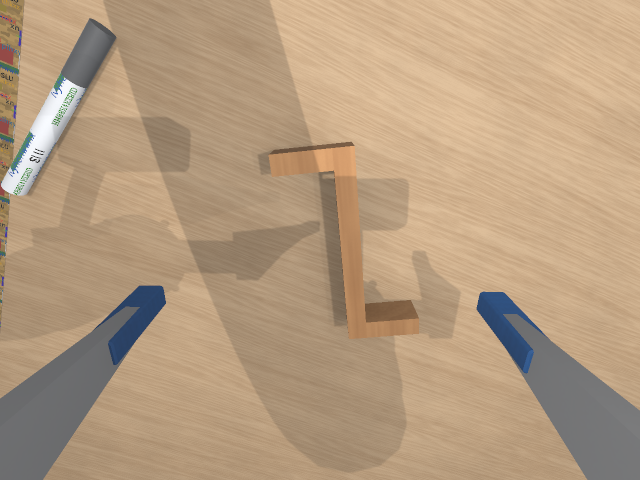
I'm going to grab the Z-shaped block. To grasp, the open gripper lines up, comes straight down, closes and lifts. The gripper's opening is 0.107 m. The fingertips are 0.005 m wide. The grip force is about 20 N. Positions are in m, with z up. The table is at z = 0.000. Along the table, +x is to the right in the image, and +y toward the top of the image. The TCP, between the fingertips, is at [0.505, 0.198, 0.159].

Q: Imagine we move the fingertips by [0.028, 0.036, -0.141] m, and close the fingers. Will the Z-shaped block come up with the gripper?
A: No.
